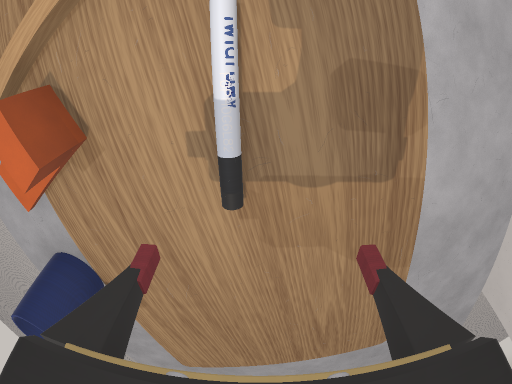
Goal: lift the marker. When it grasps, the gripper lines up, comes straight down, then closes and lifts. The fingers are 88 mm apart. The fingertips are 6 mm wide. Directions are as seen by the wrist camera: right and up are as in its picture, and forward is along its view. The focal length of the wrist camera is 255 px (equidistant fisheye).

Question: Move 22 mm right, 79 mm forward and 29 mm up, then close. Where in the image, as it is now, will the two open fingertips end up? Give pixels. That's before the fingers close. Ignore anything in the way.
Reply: (226, 187) and (344, 188)

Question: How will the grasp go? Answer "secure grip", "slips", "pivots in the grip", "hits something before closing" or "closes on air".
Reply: hits something before closing

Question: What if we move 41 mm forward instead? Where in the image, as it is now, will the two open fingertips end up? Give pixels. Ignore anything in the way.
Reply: (183, 236) and (331, 236)
